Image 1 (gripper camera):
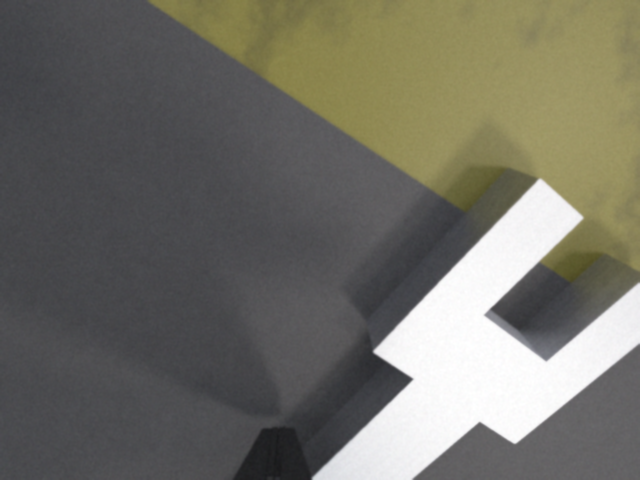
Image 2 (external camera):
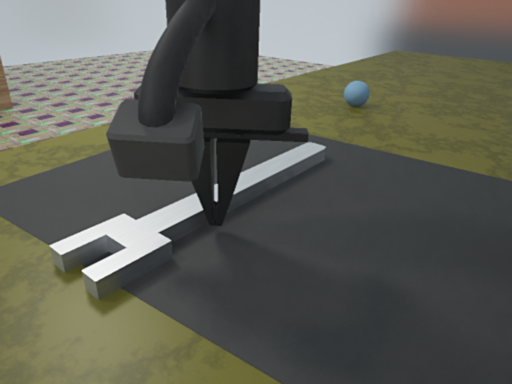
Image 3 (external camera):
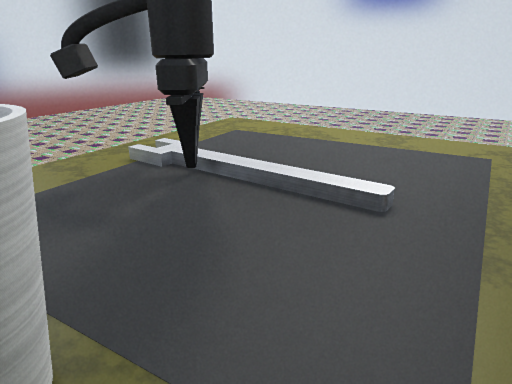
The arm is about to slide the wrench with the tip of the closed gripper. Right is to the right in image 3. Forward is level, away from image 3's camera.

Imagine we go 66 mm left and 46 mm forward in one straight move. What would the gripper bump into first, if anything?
The wrench
